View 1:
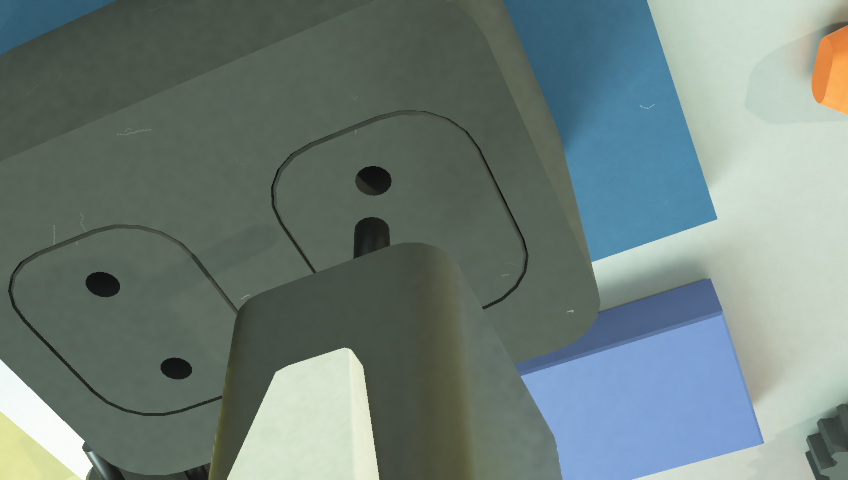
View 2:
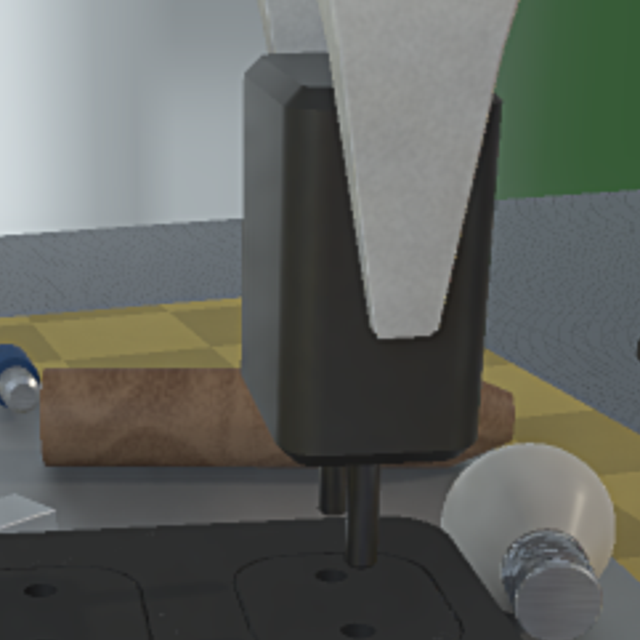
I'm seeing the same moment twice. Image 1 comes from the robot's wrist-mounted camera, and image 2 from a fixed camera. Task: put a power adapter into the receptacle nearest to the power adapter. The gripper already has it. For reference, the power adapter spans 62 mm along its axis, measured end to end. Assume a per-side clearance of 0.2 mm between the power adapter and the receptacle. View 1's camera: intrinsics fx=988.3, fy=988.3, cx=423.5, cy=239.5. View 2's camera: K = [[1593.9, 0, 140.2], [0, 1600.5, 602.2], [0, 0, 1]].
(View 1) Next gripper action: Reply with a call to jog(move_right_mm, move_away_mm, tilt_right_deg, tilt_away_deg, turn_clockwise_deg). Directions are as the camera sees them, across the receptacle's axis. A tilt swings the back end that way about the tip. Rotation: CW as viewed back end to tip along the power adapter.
jog(0.0, -0.1, 0, 0, 0)
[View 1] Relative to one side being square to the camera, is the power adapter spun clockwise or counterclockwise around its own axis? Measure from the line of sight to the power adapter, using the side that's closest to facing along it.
Counterclockwise
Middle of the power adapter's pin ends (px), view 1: (403, 280)
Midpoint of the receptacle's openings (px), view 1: (403, 231)
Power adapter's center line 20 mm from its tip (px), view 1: (406, 395)
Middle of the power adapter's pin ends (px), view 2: (346, 537)
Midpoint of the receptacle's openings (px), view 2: (344, 602)
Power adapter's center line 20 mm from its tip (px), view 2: (351, 398)
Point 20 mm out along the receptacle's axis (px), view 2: (349, 468)
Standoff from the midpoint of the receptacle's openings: 10 mm
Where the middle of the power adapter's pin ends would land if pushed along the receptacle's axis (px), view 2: (343, 602)
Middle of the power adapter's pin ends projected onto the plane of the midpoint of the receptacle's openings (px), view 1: (403, 232)
